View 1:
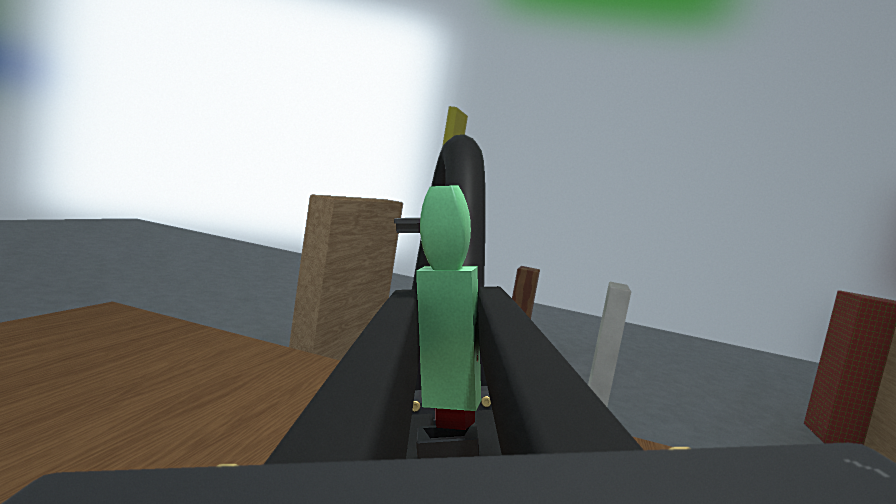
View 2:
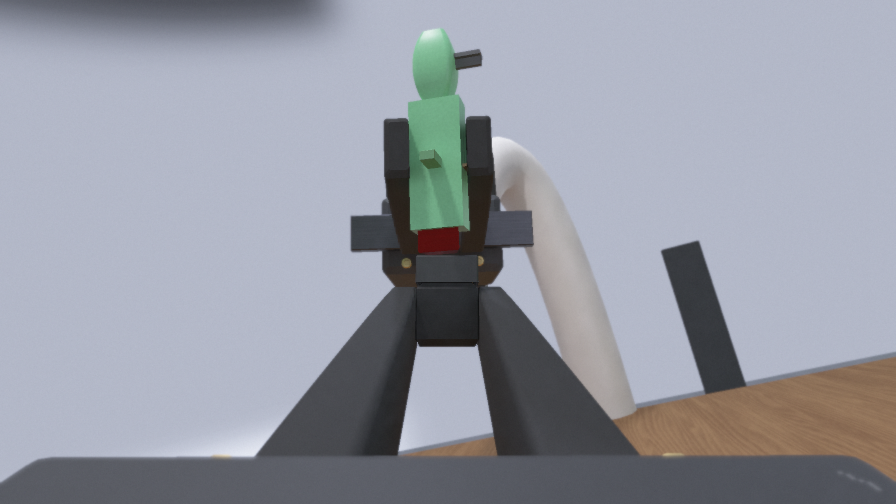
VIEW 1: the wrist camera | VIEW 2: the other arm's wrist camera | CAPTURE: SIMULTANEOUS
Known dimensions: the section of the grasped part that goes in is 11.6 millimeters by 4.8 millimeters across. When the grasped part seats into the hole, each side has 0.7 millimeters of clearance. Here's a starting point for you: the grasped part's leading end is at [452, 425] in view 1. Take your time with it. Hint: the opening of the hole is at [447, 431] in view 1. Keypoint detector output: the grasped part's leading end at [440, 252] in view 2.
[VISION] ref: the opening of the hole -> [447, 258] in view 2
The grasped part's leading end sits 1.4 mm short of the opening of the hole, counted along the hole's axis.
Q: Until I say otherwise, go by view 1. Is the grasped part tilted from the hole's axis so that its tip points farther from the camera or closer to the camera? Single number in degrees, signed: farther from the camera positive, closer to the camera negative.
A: -1
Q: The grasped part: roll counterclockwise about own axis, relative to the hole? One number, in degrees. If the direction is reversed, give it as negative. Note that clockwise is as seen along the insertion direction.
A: -15
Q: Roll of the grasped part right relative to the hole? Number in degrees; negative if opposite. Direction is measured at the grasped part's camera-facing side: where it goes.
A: -15
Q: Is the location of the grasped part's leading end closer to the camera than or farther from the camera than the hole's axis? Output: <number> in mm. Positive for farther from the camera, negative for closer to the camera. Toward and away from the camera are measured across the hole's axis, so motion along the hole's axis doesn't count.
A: 1
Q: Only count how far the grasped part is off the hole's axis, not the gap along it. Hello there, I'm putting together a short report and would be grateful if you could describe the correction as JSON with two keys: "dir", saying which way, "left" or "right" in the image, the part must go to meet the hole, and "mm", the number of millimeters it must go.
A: {"dir": "left", "mm": 2}
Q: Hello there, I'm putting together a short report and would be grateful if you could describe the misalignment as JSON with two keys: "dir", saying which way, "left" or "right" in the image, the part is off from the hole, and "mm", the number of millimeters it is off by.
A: {"dir": "right", "mm": 2}
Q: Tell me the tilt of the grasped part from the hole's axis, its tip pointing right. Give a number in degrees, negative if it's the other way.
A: -2
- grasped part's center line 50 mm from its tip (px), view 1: [446, 246]
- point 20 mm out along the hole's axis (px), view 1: [442, 362]
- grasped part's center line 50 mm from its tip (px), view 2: [436, 84]
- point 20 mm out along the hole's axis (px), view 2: [447, 189]
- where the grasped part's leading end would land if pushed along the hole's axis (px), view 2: [440, 257]
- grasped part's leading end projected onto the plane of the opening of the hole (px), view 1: [453, 430]
